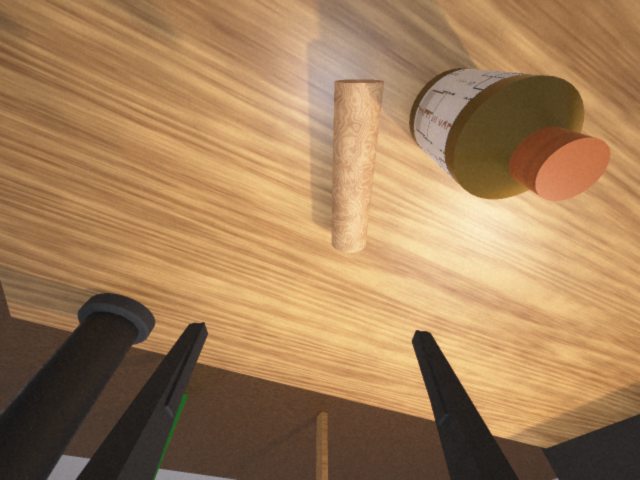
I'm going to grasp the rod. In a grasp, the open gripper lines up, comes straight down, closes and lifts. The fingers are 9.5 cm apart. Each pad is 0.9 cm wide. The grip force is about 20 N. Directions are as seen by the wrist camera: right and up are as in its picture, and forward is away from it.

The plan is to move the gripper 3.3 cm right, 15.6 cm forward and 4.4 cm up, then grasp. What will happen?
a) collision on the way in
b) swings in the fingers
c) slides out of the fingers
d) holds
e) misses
d

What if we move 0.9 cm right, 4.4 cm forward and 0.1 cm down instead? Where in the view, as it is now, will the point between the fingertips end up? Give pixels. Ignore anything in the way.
(328, 308)

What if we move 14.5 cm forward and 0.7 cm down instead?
(315, 288)

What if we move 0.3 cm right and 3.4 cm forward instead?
(318, 311)

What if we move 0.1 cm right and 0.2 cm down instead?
(312, 335)

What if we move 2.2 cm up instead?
(310, 284)

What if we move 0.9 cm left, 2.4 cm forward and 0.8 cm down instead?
(296, 330)

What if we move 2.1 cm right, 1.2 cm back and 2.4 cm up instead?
(361, 284)

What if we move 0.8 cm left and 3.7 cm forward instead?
(299, 309)
